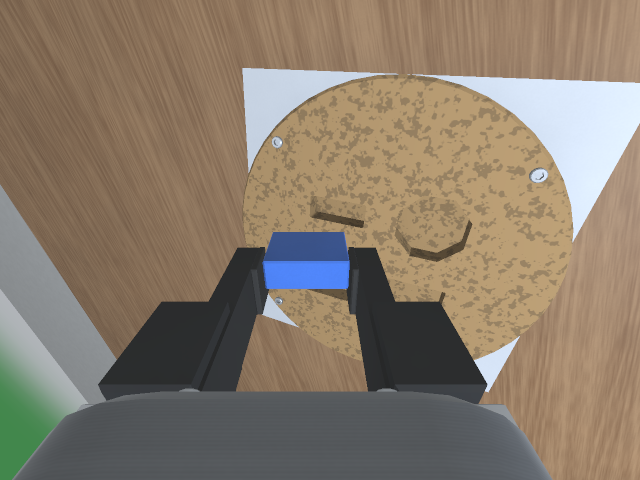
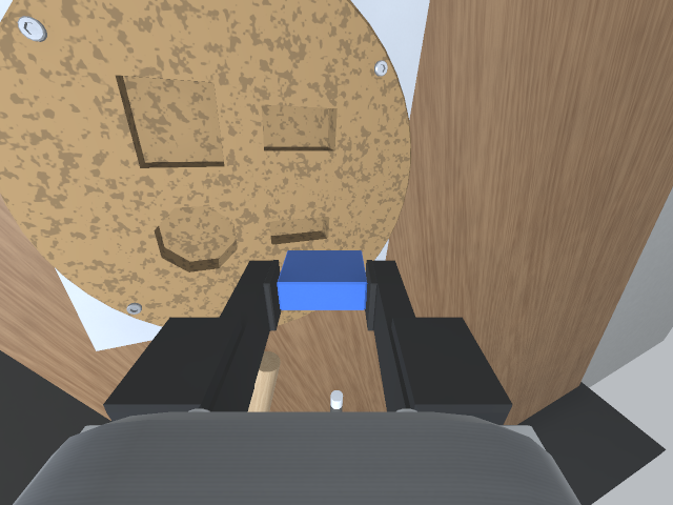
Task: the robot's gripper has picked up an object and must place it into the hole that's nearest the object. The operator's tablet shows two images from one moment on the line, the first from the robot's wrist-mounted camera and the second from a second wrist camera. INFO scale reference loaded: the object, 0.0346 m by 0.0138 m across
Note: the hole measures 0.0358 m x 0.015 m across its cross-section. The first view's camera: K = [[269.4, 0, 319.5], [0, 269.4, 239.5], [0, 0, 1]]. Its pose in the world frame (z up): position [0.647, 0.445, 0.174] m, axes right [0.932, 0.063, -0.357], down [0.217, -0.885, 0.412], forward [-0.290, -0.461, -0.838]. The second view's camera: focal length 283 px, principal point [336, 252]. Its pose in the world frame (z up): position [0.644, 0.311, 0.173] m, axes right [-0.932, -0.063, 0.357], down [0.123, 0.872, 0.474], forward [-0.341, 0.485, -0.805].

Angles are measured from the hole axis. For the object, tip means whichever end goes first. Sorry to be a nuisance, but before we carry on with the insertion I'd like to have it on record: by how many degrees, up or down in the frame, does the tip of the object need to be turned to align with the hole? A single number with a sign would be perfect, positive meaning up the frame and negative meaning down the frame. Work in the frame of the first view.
-2.2°

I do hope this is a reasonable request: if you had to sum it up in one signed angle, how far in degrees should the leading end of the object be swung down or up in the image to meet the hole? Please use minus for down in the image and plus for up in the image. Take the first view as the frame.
-2.2°

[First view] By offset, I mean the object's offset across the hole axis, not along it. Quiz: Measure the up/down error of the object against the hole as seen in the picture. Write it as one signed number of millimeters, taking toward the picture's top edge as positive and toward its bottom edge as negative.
-2.4 mm

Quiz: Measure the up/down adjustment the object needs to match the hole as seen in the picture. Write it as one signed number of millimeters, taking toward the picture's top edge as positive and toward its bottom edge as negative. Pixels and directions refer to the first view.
+2.4 mm

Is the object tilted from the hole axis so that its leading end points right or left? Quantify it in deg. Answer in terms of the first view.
Left, 20.9°

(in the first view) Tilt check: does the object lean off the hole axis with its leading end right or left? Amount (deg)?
Left, 20.9°
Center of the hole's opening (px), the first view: [336, 211]
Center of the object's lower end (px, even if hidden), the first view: [308, 243]
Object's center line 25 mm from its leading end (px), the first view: [306, 273]
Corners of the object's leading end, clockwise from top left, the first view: [274, 232], [342, 232], [341, 254], [276, 254]
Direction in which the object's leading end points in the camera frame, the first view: [0.00, -0.47, 0.88]
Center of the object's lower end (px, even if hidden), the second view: [324, 262]
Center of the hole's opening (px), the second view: [300, 230]
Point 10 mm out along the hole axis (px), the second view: [305, 237]
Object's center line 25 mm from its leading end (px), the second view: [322, 294]
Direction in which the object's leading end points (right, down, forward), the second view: [0.00, -0.47, 0.88]
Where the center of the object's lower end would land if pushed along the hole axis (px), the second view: [301, 226]
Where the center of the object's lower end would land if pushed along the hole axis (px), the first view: [335, 215]

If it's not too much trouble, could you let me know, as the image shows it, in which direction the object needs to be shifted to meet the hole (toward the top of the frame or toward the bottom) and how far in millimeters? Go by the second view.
Toward the bottom of the frame, 2.4 mm

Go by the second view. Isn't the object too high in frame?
Yes
